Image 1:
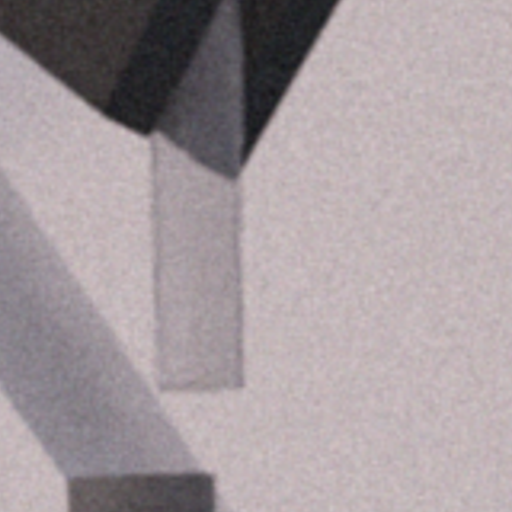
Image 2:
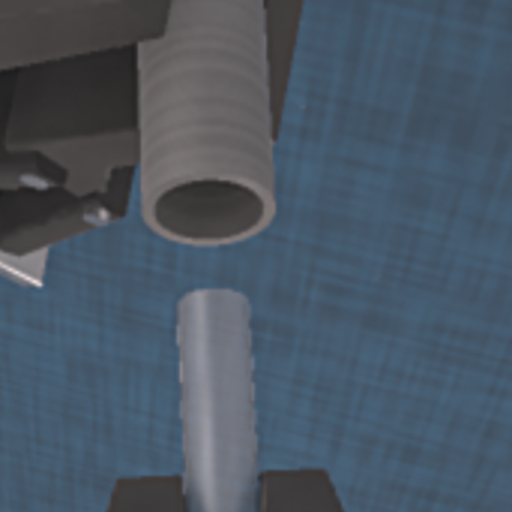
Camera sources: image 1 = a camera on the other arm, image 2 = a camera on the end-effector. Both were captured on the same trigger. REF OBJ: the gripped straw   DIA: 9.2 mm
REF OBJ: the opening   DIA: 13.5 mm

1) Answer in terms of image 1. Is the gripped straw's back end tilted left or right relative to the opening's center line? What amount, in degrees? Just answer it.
0°
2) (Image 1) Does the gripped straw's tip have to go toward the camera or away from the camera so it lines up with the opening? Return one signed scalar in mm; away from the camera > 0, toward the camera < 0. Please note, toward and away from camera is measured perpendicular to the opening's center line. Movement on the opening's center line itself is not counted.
+4.1
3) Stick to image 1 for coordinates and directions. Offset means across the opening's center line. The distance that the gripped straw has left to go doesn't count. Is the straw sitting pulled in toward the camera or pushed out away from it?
Pulled in toward the camera, 4.1 mm.
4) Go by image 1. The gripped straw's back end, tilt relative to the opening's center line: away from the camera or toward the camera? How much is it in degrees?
0°
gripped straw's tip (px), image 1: (199, 387)
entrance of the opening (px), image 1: (140, 476)
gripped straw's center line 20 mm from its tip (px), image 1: (196, 179)
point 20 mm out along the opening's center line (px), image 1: (133, 281)
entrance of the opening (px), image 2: (209, 211)
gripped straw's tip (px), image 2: (213, 305)
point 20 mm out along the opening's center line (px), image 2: (215, 365)
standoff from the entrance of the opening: 8.6 mm
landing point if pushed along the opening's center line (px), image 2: (210, 243)
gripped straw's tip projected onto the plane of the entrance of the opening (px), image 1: (201, 472)
